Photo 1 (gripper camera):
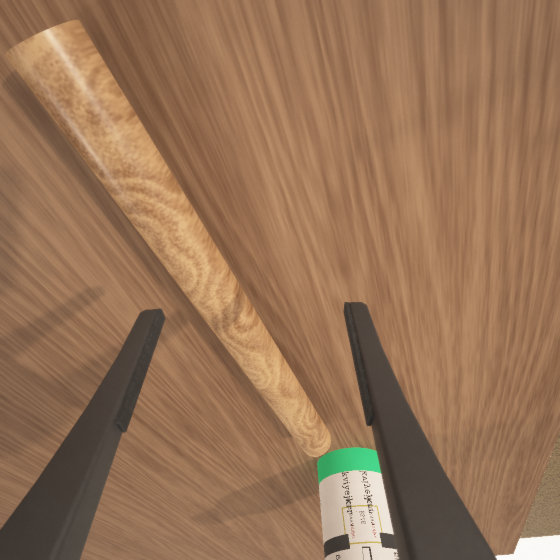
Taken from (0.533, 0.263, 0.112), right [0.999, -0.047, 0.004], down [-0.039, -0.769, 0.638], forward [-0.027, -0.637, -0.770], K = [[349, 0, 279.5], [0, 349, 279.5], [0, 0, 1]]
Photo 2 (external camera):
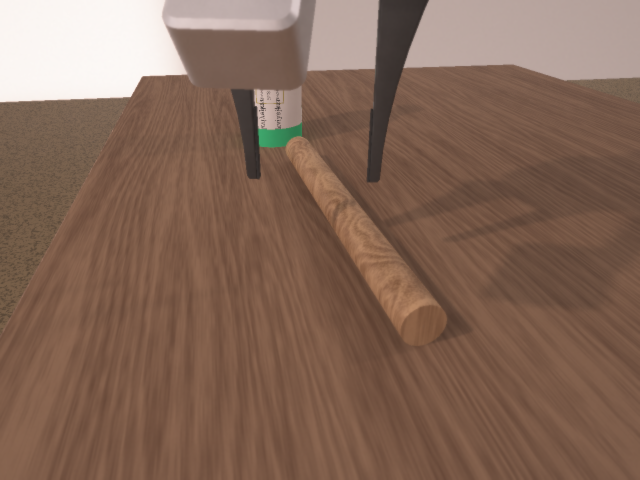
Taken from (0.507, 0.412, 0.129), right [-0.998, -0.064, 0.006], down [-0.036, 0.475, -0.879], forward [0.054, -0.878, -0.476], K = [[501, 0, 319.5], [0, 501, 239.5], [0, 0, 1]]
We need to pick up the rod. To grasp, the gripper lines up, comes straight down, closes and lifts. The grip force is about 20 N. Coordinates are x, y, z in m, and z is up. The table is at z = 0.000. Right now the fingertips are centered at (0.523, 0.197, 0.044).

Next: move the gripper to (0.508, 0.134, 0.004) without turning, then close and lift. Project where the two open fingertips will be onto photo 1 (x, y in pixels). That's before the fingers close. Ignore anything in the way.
(188, 347) and (291, 344)

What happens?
It's held firmly, and lifts cleanly.
